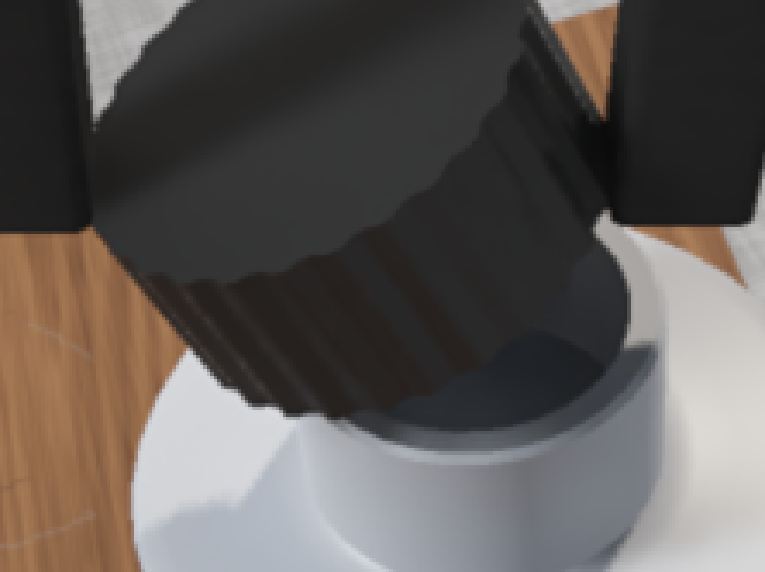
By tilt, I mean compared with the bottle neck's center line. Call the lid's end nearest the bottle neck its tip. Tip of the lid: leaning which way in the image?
Right
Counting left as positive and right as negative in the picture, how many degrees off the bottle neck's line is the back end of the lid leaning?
21°
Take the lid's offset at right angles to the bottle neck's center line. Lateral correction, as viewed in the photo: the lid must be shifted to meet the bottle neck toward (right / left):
Right
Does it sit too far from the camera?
Yes.
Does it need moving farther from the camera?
No.
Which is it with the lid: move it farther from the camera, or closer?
Move it closer to the camera, 1.4 mm.
